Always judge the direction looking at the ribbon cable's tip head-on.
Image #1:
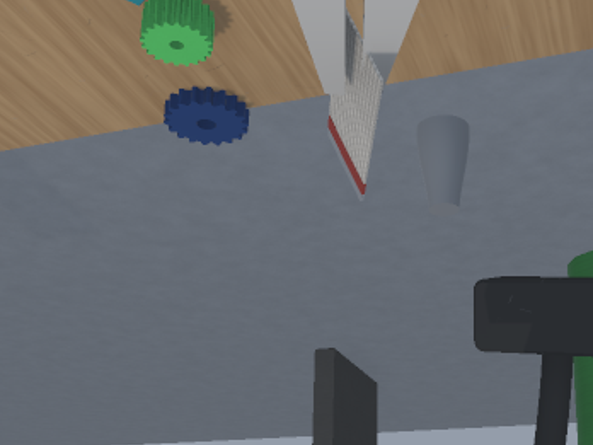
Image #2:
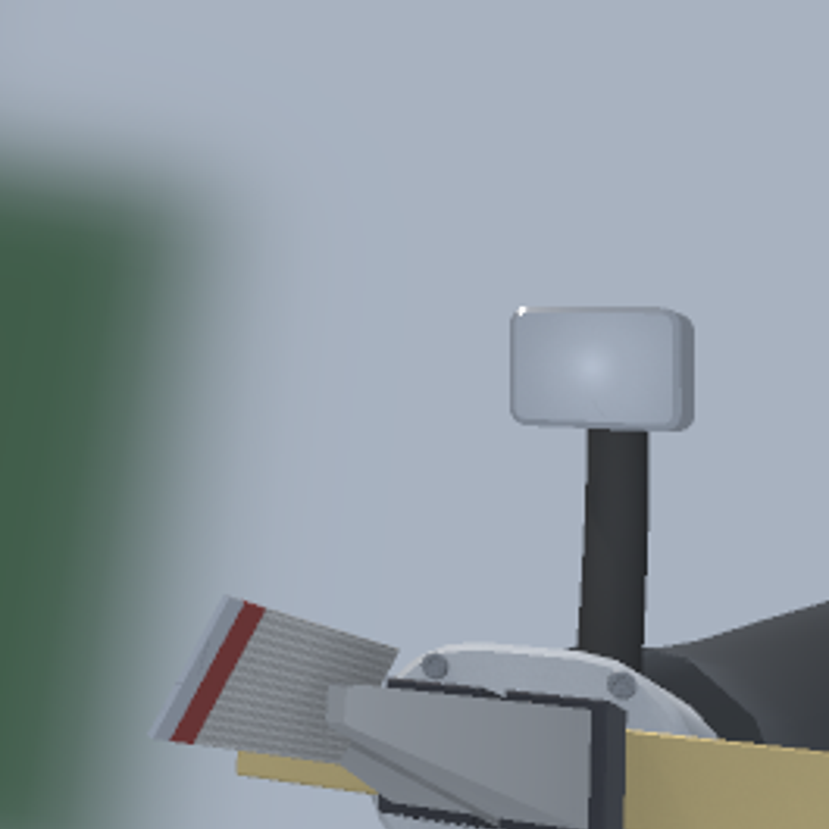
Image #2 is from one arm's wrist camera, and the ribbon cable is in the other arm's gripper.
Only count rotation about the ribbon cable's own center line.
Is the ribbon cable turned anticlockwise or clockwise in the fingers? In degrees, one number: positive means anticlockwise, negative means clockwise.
-26
